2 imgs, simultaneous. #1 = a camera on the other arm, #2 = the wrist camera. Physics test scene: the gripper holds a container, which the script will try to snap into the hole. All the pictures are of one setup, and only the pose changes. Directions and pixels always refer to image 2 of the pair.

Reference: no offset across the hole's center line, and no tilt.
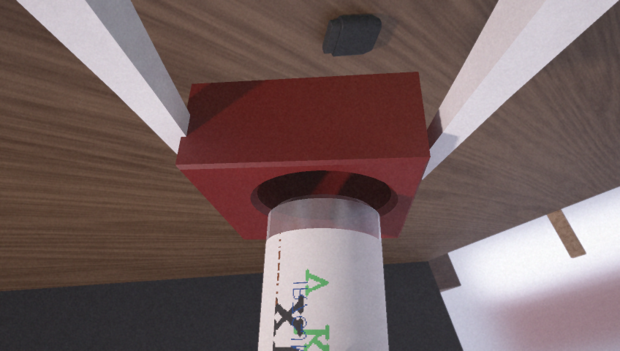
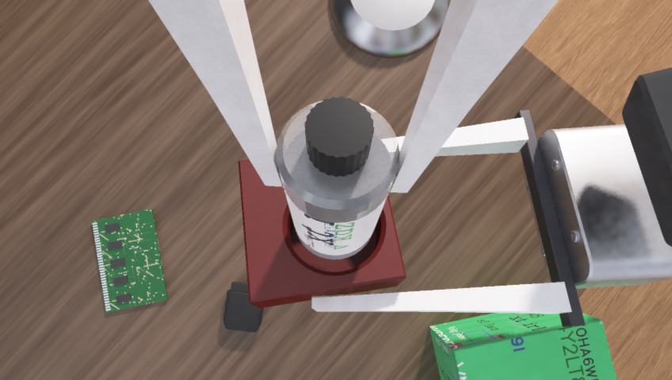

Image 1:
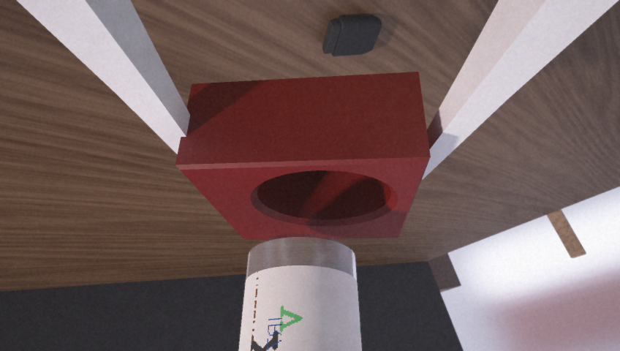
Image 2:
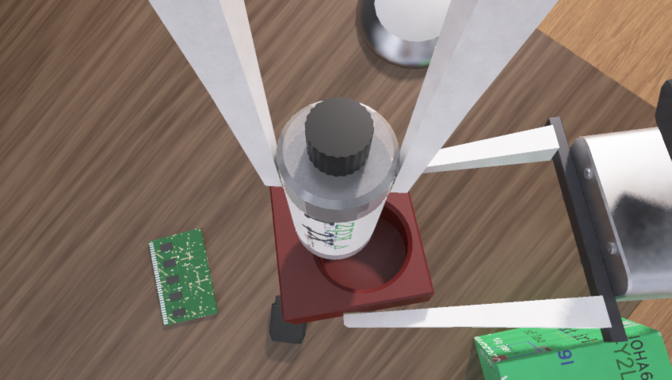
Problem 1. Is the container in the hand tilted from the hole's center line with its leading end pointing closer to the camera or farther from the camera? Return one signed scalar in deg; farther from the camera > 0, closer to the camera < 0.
+3

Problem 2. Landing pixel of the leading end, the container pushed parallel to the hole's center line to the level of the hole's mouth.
[337, 229]

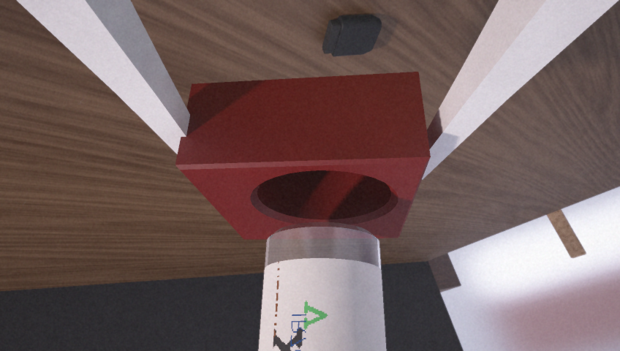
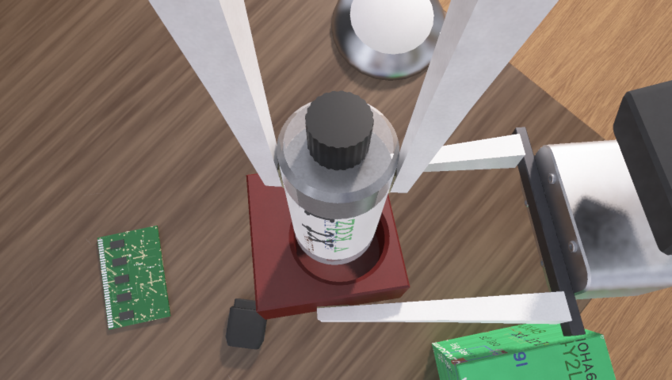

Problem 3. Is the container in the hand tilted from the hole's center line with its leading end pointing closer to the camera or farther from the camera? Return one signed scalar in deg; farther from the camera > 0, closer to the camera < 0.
0

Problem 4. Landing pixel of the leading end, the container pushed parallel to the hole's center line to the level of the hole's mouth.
[334, 234]

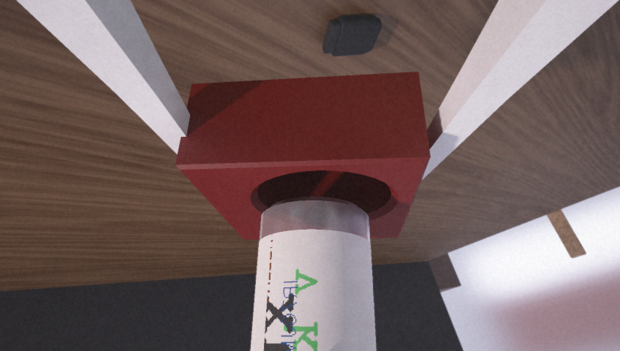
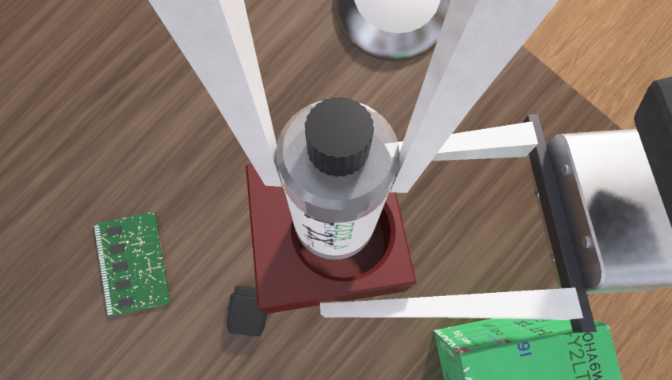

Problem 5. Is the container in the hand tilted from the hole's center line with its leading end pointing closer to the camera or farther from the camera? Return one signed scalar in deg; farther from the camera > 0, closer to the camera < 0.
0

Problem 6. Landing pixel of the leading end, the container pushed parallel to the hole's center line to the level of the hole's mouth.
[334, 222]

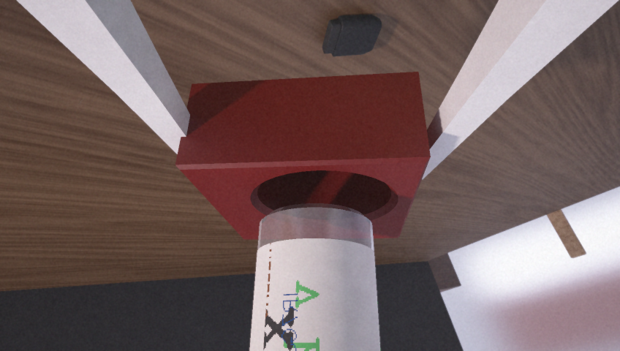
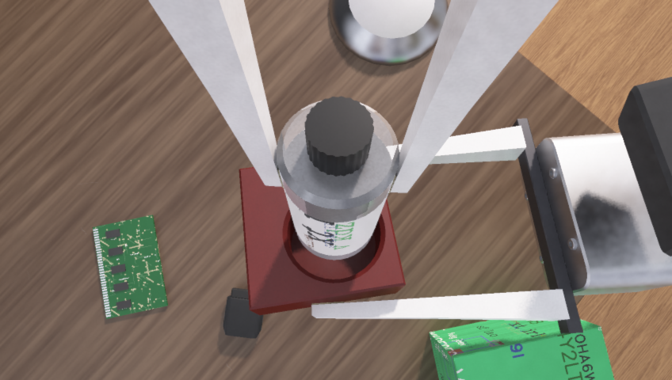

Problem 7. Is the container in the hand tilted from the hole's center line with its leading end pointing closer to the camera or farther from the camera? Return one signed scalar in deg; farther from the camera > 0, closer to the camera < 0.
0

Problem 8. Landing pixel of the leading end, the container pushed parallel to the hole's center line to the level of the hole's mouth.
[334, 225]
